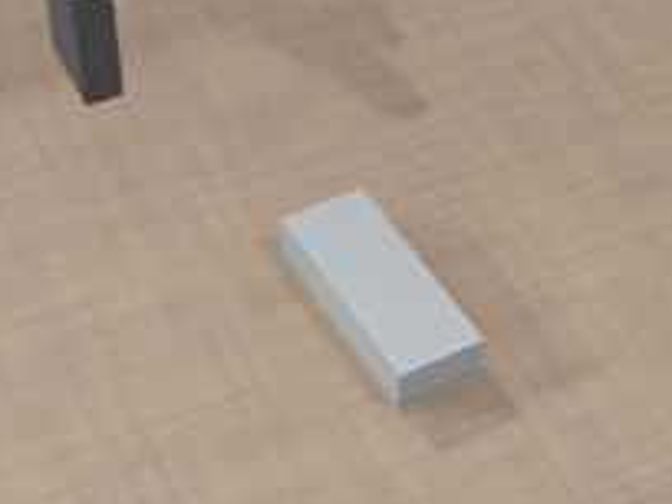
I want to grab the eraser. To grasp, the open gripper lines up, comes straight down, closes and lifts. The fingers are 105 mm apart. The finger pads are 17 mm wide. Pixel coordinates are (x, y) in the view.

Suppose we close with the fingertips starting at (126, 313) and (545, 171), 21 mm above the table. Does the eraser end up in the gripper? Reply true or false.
false
